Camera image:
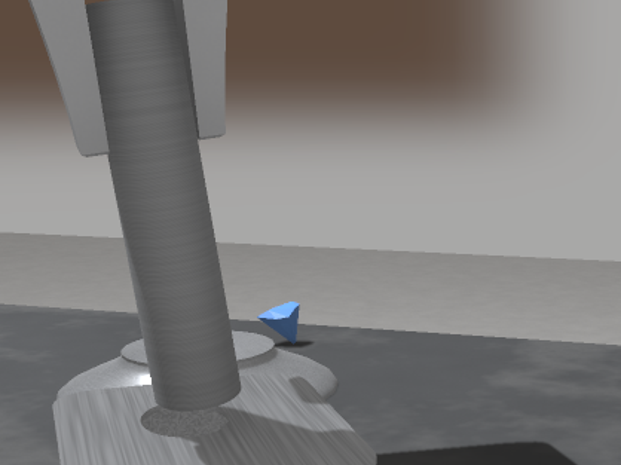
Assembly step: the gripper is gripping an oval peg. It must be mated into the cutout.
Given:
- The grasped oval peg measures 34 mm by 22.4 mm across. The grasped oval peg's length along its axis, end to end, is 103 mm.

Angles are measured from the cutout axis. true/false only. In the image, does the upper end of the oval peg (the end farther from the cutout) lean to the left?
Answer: true

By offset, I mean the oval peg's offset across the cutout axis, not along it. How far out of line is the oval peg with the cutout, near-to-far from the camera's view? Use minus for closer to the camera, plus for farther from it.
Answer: -4 mm

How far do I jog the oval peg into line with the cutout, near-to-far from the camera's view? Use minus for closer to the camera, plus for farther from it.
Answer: +4 mm

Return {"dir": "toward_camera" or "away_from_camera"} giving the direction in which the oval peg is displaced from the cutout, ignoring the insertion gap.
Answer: {"dir": "toward_camera"}

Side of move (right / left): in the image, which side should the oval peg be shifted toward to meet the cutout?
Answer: Left

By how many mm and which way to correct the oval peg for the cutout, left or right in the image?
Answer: 4 mm left
